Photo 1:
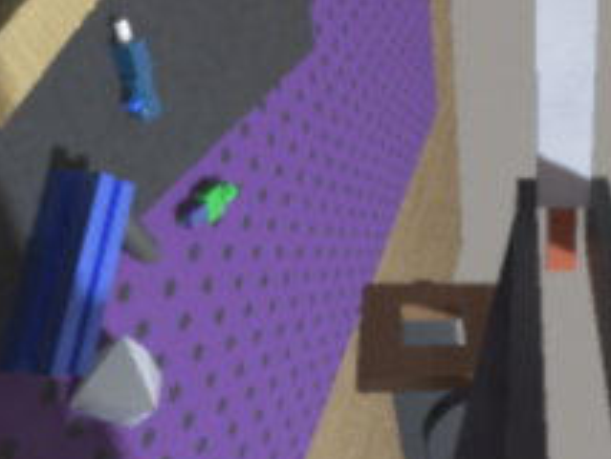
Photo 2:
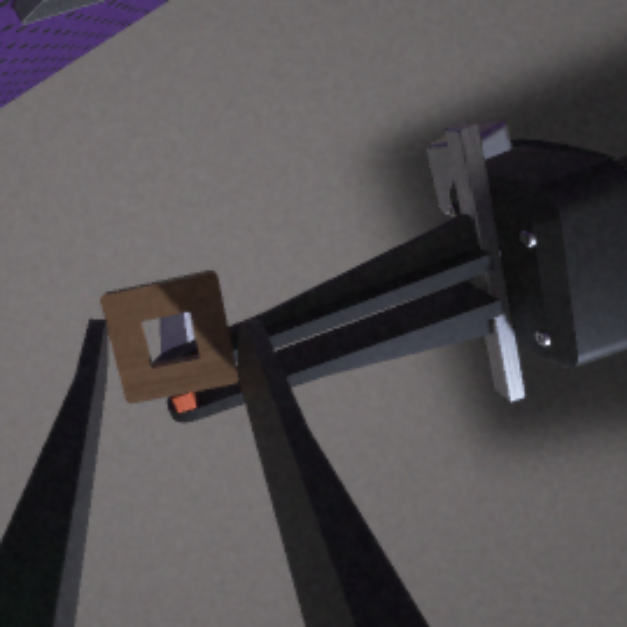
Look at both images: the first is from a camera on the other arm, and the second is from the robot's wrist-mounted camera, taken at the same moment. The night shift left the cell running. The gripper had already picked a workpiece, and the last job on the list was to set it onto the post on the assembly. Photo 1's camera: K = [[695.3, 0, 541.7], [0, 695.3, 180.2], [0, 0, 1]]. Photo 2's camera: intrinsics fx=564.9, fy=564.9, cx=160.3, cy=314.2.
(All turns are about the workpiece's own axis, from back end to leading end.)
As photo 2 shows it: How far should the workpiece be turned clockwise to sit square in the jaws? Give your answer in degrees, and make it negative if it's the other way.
14
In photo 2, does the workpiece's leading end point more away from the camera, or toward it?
Away
